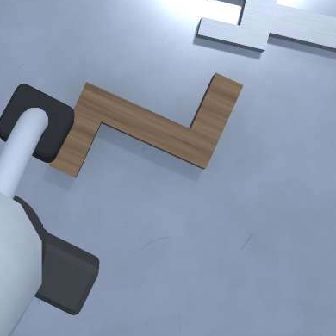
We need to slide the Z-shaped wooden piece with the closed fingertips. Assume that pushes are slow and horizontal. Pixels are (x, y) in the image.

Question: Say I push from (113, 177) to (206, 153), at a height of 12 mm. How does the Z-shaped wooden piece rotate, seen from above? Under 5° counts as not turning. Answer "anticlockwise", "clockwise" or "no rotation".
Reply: anticlockwise
